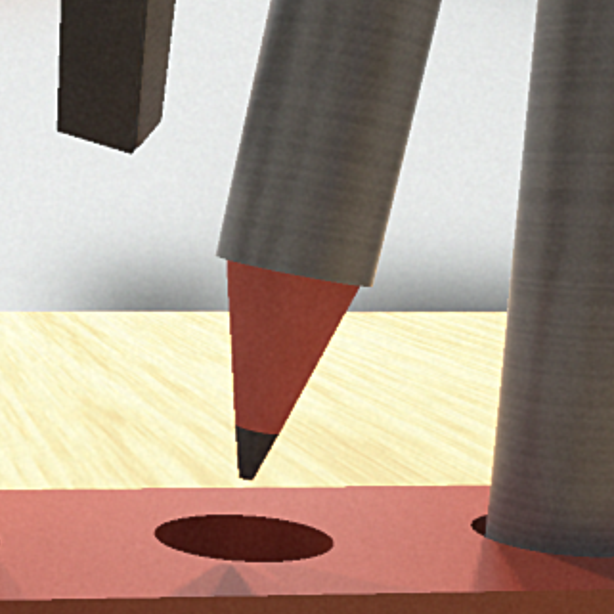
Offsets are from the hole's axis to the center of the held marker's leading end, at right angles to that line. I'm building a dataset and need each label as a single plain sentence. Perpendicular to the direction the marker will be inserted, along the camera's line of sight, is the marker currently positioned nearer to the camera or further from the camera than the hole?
It is positioned nearer to the camera.
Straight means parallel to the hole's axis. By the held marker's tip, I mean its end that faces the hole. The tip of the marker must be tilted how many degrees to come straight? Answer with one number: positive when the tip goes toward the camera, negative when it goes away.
-2°
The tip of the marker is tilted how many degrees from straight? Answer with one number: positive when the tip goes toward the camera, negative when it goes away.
+2°
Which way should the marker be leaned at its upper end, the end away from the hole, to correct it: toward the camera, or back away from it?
Toward the camera
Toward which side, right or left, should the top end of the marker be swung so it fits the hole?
left
